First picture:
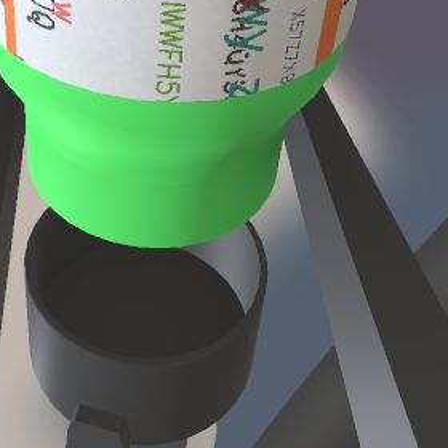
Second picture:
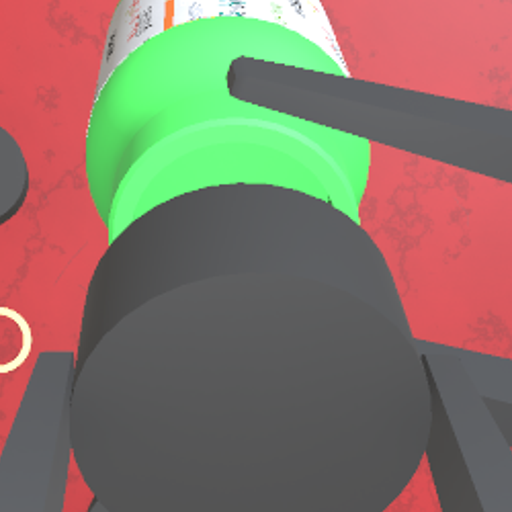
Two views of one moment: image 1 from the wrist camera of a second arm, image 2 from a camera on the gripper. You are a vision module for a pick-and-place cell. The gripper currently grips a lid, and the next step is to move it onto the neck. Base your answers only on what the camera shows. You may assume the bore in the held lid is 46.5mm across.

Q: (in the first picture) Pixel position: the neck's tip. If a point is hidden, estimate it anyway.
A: (152, 152)

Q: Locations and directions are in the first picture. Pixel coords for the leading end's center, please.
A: (146, 256)

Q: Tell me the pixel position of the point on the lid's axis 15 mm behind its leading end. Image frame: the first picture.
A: (143, 302)

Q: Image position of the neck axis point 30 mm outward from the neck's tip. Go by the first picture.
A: (145, 259)

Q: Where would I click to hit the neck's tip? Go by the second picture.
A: (234, 238)

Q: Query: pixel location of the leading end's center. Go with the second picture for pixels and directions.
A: (240, 324)

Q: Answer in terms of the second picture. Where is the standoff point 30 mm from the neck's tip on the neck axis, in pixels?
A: (241, 327)

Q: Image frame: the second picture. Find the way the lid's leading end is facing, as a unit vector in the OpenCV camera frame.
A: [-0.02, -0.51, 0.86]

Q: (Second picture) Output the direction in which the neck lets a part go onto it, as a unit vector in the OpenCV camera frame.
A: [-0.02, -0.51, 0.86]

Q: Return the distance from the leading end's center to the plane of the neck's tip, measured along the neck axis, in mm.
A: 29.0 mm

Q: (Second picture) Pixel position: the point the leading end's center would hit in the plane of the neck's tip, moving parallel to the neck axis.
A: (233, 238)

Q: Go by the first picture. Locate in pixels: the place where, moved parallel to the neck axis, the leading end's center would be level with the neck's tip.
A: (152, 152)

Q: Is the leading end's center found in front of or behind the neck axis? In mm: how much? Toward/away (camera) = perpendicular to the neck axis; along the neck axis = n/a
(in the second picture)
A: 0.0 mm

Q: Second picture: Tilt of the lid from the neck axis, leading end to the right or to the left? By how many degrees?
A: 0°

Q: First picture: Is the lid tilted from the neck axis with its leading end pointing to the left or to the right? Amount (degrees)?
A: 0°
